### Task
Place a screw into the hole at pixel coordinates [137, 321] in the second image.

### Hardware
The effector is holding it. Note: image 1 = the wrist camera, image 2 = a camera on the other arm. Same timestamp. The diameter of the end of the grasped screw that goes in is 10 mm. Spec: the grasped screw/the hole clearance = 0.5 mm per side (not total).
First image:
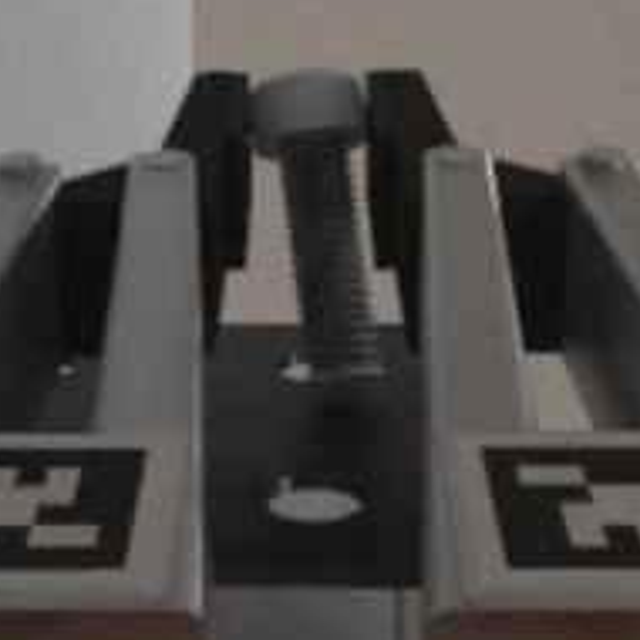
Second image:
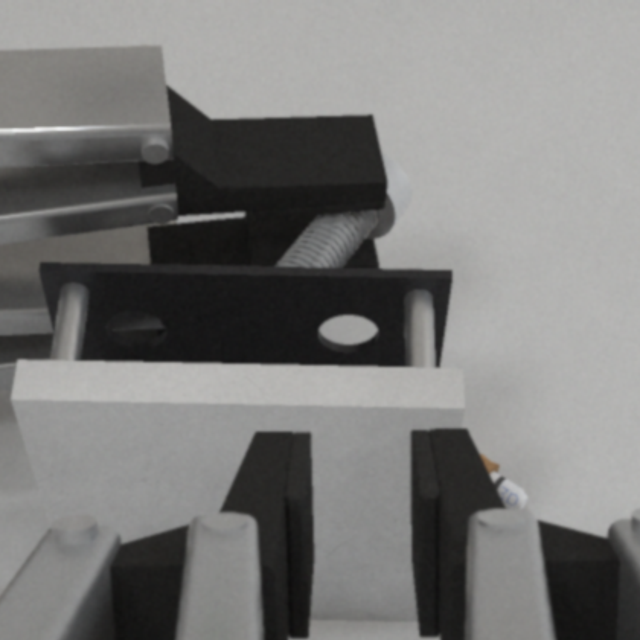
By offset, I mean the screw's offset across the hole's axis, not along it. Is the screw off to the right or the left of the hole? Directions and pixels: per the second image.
It's off to the right.

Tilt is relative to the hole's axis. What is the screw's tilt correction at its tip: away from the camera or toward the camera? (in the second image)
The tip needs 5° away from the camera.

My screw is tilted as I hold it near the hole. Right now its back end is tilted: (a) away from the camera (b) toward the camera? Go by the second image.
a

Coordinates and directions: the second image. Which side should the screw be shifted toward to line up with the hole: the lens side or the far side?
the far side

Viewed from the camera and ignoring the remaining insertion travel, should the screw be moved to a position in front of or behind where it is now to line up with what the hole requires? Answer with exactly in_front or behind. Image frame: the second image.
behind

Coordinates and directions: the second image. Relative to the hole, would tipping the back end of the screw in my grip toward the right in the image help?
No

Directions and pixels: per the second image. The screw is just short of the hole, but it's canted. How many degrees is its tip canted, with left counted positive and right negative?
+28°
